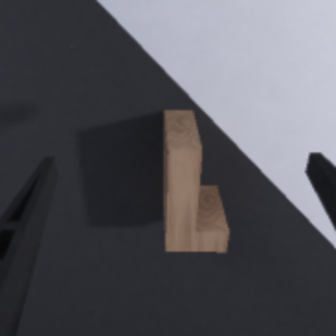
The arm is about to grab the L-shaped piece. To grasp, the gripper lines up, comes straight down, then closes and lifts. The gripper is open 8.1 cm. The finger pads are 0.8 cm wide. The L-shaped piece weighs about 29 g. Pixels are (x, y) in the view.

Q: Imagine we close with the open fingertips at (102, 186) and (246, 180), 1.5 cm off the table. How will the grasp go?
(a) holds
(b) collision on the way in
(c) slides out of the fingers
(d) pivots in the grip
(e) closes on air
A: a
